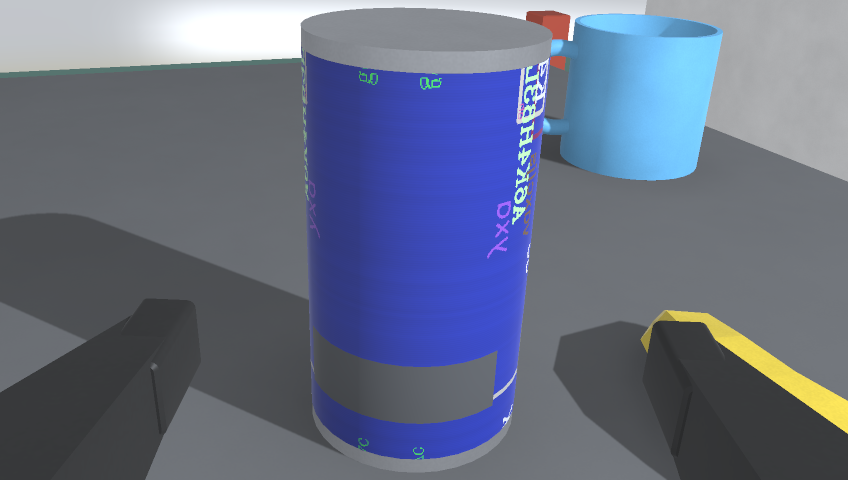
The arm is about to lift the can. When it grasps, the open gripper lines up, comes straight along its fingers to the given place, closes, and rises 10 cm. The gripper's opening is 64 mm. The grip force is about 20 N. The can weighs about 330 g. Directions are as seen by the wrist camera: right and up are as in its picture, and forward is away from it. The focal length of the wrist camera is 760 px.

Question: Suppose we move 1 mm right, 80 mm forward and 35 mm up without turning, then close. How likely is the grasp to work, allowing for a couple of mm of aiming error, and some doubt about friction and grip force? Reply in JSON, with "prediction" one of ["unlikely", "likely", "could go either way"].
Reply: {"prediction": "unlikely"}

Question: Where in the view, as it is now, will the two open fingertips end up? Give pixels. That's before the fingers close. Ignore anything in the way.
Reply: [296, 151] and [554, 162]

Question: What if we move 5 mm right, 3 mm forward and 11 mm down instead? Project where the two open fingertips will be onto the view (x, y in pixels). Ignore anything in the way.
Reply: [241, 405] and [676, 424]

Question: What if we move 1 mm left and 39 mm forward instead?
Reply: [251, 308] and [580, 322]

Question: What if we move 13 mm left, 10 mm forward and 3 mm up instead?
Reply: [138, 303] and [546, 321]

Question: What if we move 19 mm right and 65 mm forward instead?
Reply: [367, 298] and [648, 310]
